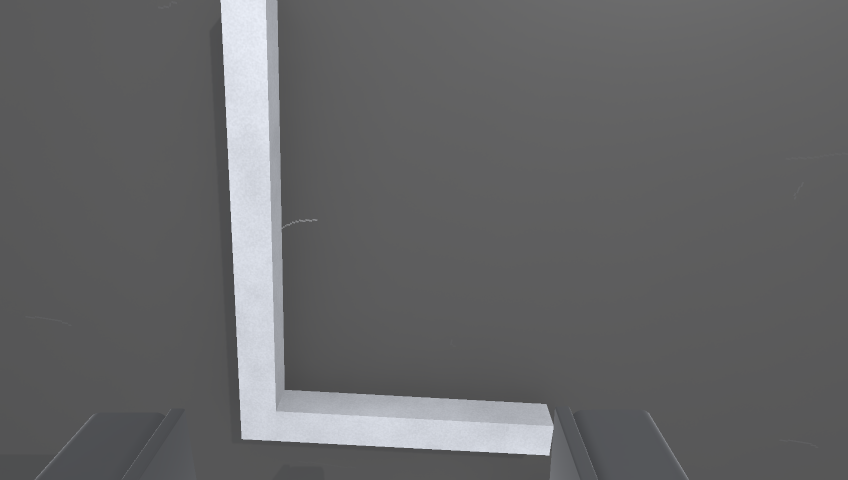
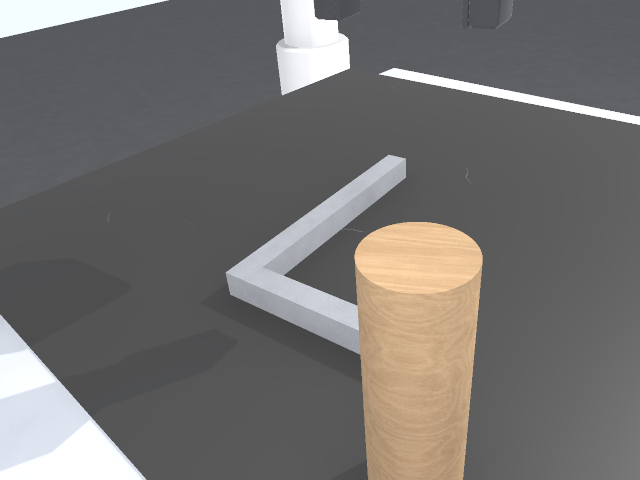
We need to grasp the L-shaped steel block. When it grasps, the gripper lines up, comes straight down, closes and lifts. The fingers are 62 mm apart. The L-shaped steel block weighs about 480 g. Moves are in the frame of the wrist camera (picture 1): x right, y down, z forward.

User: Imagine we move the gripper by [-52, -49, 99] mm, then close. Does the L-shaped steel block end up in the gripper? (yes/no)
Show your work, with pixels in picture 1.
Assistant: Open fingertips: [155, 207] and [335, 206]
Their height above the table: 22 mm
Way in: clear.
Between the pads: nothing. They close 6 mm short of it.
Answer: no

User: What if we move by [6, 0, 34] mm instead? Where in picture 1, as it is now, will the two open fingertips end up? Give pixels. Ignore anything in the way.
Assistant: [277, 402] and [545, 401]

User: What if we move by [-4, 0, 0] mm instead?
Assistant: [171, 457] and [527, 455]

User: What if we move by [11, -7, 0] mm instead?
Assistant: [255, 416] and [612, 414]

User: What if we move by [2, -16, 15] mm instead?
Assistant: [232, 347] and [544, 345]

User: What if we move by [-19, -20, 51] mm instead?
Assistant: [198, 309] and [435, 307]

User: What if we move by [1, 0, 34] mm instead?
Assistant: [255, 402] and [521, 400]

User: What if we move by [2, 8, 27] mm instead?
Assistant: [251, 447] and [532, 446]
